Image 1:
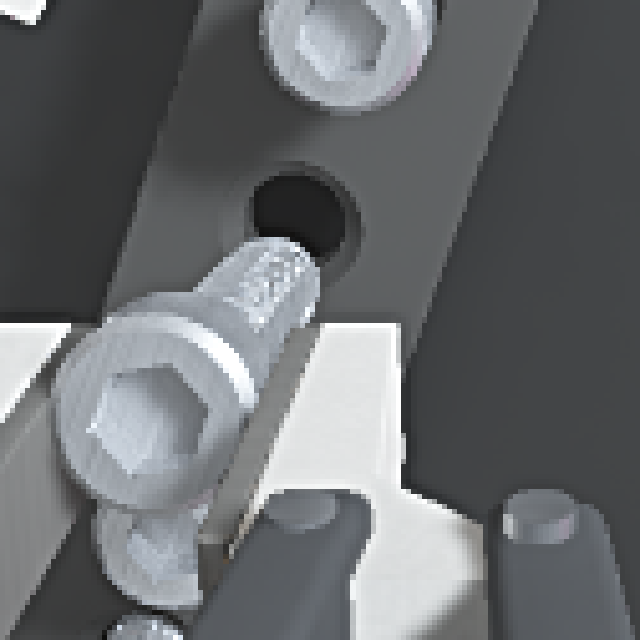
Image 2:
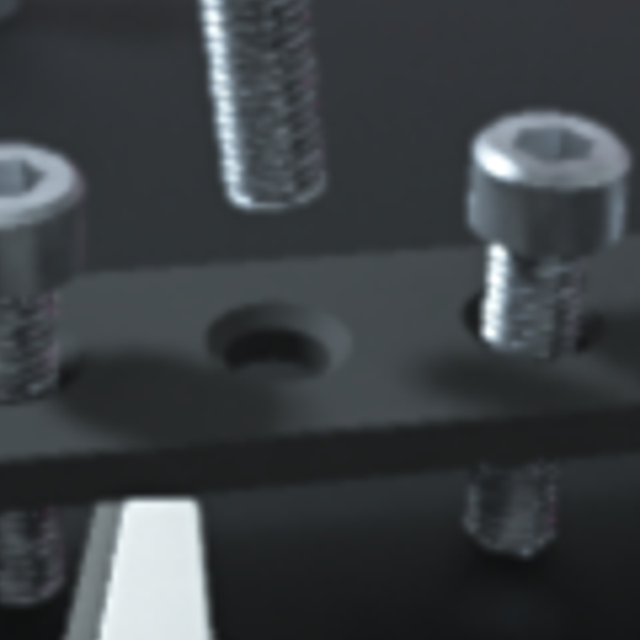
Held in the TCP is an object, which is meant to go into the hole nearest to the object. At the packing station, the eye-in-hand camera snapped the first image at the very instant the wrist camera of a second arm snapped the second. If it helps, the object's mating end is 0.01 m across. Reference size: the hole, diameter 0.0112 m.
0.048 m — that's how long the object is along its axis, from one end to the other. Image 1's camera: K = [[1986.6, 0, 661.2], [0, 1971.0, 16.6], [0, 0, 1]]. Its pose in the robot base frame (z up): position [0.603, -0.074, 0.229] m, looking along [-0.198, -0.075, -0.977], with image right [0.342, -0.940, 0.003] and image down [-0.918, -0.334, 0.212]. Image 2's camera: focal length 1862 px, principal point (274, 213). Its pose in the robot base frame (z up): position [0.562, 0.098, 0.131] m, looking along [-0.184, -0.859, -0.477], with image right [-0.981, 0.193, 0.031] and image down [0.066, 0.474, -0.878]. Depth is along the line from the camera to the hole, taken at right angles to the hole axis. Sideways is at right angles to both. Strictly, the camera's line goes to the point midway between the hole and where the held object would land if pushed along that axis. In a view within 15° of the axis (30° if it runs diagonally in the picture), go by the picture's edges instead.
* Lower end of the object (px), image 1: (271, 284)
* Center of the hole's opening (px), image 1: (291, 228)
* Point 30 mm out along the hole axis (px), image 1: (232, 331)
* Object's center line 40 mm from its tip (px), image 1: (176, 390)
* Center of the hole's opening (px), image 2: (278, 340)
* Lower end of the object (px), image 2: (277, 186)
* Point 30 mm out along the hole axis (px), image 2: (288, 74)
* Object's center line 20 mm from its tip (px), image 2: (257, 4)
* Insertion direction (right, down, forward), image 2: [-0.03, 0.88, 0.48]
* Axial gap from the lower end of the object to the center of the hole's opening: 17.4 mm
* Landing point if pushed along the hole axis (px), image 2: (272, 335)
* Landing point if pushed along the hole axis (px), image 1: (302, 228)
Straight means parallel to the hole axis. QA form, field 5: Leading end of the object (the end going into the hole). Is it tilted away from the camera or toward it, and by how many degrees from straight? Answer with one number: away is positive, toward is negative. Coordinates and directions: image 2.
4°
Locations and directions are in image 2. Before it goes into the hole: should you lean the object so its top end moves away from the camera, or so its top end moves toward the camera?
away
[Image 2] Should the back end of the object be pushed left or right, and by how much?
Right, 7°
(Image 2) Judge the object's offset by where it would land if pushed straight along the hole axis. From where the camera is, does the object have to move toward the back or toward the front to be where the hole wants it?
front
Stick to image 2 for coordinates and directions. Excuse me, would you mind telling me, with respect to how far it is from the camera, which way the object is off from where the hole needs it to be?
Too far from the camera
